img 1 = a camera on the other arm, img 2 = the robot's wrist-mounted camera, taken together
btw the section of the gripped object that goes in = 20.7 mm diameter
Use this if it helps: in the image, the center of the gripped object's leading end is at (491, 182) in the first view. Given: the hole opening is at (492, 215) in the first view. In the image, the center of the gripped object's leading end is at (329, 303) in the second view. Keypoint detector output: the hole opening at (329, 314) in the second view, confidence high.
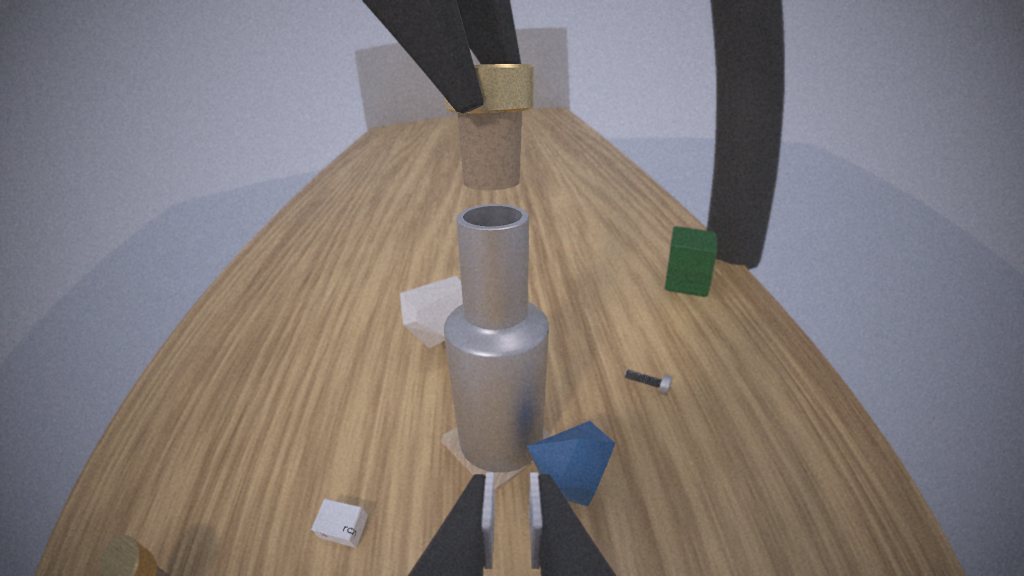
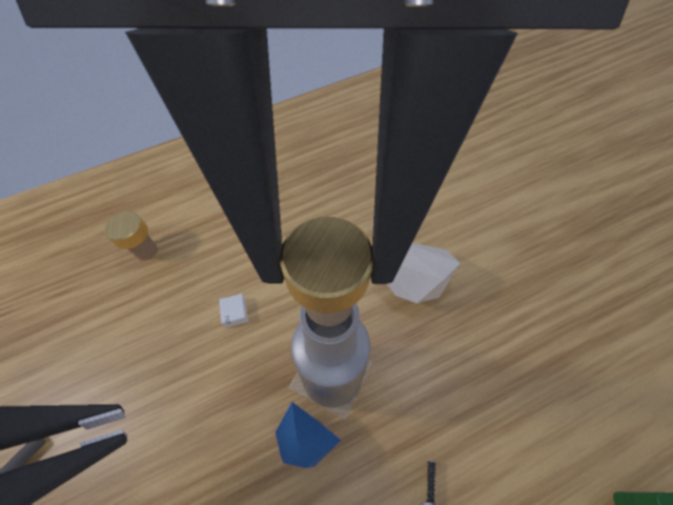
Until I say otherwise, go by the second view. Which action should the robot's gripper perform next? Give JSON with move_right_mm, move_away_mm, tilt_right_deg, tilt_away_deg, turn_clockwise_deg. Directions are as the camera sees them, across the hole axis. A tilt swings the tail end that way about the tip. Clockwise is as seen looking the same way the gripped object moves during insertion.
{"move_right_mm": 0.0, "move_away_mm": 0.0, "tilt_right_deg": 0, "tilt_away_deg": 0, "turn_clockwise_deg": 0}
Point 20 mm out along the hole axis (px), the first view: (491, 160)
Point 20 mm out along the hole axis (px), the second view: (328, 295)
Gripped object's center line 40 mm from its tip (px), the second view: (326, 253)
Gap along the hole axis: 12.2 mm
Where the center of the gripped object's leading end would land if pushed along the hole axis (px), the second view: (329, 314)
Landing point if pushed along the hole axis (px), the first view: (492, 215)
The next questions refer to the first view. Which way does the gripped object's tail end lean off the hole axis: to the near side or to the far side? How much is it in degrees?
0 deg
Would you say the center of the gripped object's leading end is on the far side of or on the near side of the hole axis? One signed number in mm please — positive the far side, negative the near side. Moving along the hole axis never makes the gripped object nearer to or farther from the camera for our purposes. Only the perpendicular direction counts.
0.0
